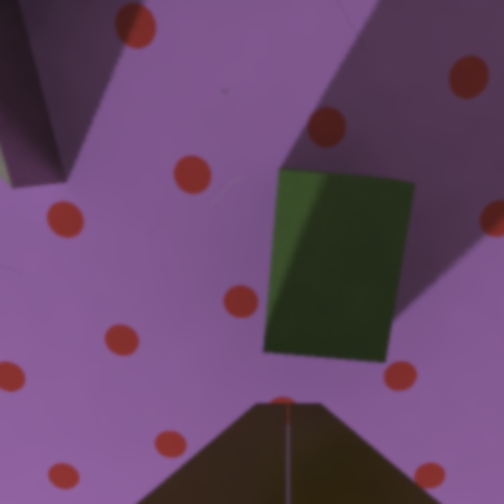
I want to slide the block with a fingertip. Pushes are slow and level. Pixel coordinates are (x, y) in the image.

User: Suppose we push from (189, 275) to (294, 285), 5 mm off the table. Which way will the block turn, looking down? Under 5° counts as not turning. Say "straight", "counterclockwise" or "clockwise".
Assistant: counterclockwise
